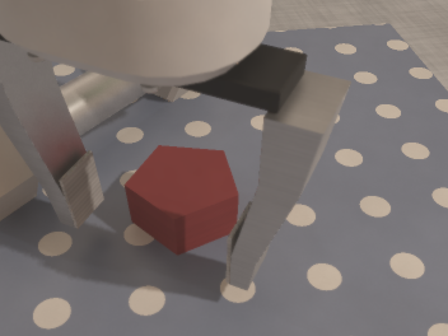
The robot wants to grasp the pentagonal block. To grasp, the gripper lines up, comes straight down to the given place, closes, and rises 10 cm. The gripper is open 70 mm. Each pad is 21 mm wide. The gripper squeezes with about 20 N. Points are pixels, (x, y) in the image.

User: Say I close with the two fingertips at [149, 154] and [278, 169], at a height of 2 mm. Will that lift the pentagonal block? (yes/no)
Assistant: no
